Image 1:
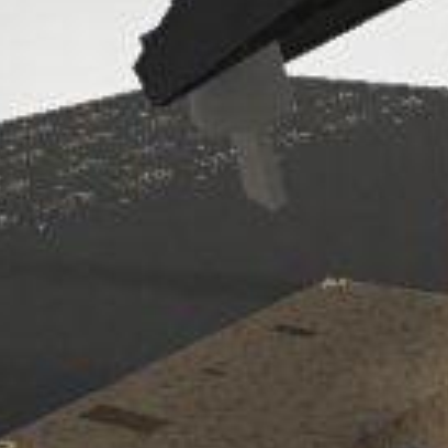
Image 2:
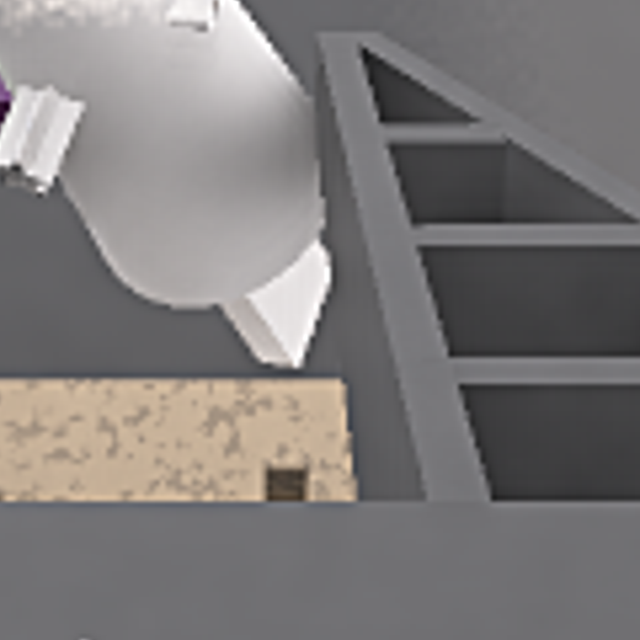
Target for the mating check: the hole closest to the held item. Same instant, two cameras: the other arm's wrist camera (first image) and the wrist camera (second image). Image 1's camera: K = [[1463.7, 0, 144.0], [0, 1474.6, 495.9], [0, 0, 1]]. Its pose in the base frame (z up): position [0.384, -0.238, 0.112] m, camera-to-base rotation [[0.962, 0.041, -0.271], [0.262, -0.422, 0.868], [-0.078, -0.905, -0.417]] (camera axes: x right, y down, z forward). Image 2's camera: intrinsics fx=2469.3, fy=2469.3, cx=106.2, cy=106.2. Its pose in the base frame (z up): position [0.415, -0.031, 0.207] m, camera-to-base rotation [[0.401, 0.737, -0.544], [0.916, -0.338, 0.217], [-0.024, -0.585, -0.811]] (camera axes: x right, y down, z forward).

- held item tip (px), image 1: (266,199)
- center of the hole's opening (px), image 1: (293,331)
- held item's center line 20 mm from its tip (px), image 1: (240,98)
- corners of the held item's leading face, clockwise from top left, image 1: (247,196), (260,189), (286,203), (273,211)
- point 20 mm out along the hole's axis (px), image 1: (289,222)
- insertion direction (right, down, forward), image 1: [0.08, 0.91, 0.42]
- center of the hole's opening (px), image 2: (287,518)
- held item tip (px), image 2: (298,315)
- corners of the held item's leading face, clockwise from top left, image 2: (298,264), (333,270), (299,367), (263,361)
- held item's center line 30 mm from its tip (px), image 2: (157,100)
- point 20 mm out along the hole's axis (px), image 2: (297,396)
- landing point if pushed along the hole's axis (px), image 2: (287,464)
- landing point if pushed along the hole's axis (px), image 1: (272,327)
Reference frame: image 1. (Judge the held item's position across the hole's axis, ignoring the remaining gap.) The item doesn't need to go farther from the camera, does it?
No, it doesn't.
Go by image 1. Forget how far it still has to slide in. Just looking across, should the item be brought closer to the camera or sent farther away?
closer
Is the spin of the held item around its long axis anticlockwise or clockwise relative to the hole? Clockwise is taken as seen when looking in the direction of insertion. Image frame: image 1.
clockwise
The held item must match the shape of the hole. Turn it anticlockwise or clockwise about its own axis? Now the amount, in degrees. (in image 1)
anticlockwise, 21°
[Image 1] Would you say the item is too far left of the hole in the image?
Yes
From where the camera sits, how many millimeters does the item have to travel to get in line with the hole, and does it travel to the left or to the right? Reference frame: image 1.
3.9 mm, to the right
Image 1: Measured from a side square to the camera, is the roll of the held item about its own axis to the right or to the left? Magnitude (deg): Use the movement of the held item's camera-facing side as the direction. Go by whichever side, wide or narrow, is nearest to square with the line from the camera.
Can't tell exactly from this view: somewhere between 5° right and 38° right. A closer look or another angle would help.
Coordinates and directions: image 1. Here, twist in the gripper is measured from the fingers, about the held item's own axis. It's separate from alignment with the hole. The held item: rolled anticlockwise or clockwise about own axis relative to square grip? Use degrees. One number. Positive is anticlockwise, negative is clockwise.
-21
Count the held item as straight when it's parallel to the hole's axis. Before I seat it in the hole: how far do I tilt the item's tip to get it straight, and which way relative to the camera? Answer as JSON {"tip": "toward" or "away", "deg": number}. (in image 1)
{"tip": "toward", "deg": 17}
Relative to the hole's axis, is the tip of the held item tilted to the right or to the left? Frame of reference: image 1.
right
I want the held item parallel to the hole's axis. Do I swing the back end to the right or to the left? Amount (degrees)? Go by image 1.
right, 10°
